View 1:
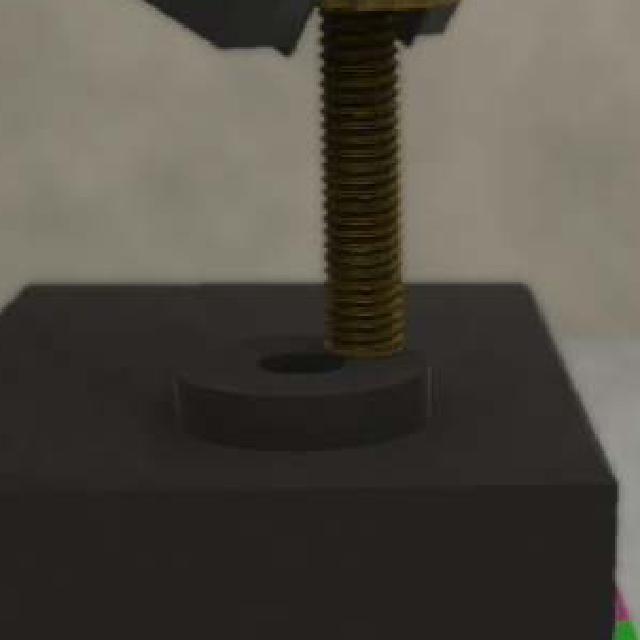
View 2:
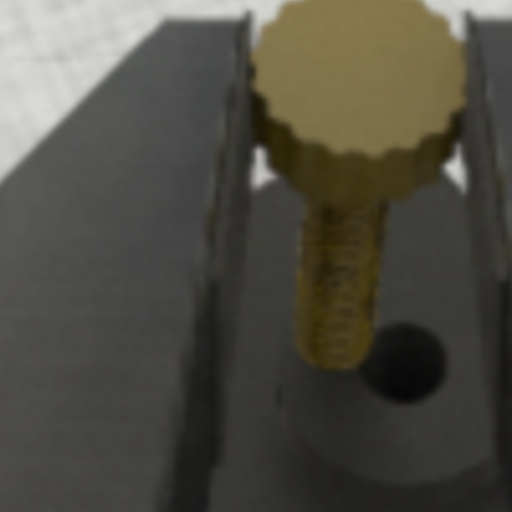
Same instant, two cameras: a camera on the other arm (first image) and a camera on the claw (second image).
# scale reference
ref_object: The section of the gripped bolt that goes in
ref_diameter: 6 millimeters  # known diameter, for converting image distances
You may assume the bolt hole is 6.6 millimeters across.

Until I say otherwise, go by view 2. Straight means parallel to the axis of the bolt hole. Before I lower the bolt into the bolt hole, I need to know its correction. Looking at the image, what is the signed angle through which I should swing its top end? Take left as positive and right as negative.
4°

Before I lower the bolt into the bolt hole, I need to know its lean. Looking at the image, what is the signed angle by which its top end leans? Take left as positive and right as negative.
-4°

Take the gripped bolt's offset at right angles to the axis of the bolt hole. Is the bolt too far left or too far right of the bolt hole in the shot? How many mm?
Left, 5.2 mm

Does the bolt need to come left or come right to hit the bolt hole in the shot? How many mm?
Right, 5.2 mm

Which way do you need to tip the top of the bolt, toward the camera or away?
toward

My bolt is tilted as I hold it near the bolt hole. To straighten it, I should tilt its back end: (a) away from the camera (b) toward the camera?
b

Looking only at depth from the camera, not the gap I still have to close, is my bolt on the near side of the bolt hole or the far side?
It's on the far side.

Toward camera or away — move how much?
1.9 mm toward the camera.
